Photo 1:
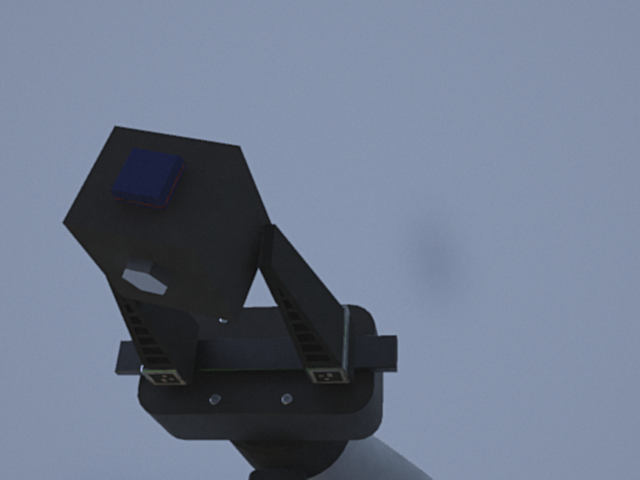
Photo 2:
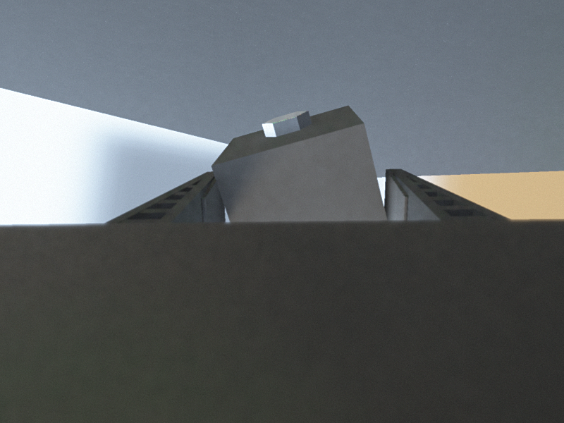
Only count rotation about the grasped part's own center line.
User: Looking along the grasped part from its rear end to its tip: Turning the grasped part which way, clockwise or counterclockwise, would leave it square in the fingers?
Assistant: Clockwise
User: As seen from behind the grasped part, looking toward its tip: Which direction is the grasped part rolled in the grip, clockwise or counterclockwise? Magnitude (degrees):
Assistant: Counterclockwise, 15°
